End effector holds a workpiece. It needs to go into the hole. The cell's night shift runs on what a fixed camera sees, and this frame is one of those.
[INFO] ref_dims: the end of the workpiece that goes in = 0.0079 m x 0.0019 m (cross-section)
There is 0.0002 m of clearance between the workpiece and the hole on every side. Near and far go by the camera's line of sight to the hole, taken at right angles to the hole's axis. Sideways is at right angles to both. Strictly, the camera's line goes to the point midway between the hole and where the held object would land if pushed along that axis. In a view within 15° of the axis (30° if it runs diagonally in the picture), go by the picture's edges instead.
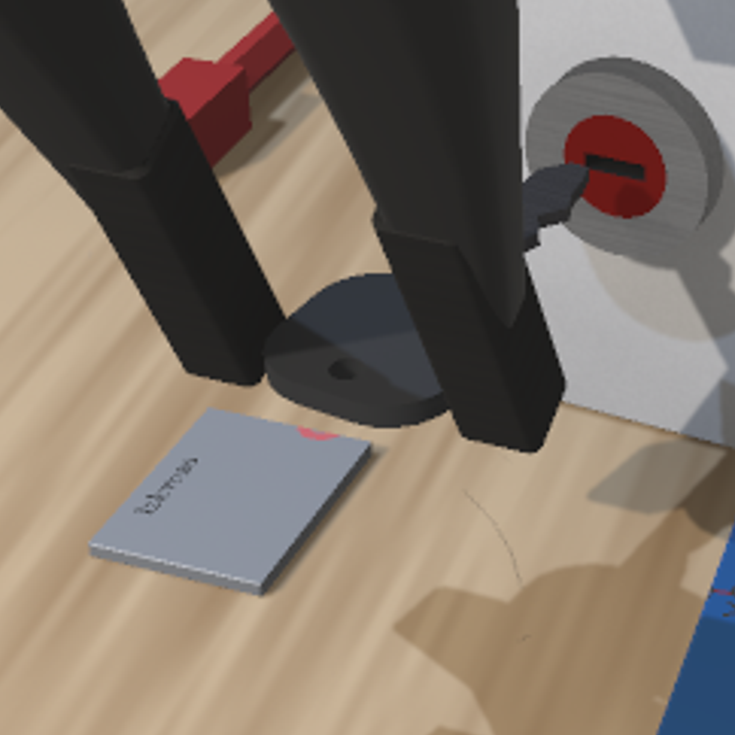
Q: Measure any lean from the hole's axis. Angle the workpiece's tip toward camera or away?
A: away
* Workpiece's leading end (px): (580, 171)
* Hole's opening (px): (614, 166)
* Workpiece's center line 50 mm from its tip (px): (340, 386)
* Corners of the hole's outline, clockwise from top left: (584, 151), (645, 165), (645, 181), (584, 168)
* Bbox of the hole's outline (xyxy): [584, 151, 645, 181]
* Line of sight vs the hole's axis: 38°
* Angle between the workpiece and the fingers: 66°
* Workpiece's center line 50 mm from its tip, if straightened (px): (363, 380)
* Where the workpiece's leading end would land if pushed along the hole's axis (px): (606, 146)
